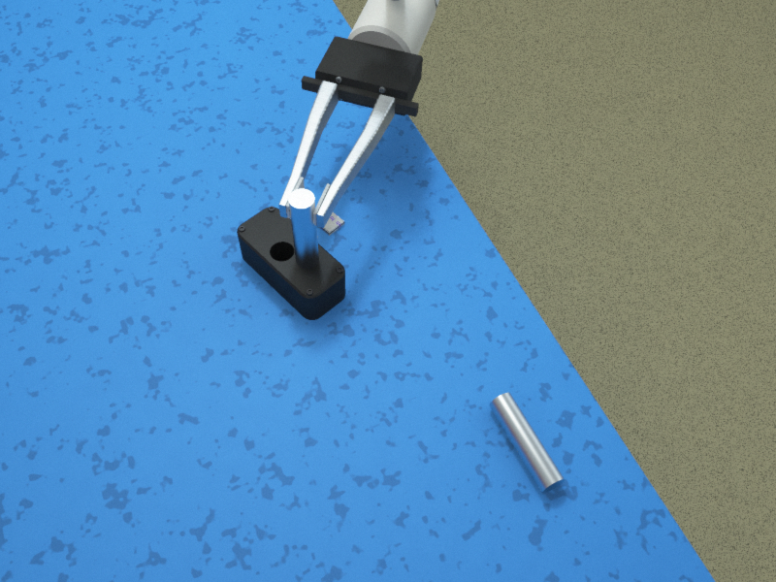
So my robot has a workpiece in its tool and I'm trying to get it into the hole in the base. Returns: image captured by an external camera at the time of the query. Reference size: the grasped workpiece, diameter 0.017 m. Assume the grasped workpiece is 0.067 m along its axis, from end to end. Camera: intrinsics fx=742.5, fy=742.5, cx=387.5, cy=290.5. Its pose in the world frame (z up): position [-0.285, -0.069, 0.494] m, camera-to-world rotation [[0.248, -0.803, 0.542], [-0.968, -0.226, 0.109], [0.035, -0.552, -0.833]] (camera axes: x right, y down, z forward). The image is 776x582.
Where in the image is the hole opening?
[282, 251]
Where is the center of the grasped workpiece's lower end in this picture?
[307, 259]
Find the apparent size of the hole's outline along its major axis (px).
25
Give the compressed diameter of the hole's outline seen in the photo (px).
20
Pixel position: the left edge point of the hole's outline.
[269, 252]
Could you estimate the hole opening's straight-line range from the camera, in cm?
55.3 cm
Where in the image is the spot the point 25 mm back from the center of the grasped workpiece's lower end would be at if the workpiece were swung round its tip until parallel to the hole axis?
[305, 238]
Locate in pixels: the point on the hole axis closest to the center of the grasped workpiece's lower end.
[281, 249]
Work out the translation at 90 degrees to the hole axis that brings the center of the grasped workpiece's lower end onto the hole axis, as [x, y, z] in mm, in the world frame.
[3.1, 20.6, 0.0]
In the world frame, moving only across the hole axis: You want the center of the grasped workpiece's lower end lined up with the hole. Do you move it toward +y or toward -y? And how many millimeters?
20.6 mm +y
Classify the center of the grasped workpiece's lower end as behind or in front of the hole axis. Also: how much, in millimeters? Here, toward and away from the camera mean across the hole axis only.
11.2 mm in front
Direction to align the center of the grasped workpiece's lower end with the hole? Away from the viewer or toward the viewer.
Away
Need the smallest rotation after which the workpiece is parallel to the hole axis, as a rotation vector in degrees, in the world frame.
[0, 0, 0]
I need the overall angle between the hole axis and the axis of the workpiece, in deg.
0
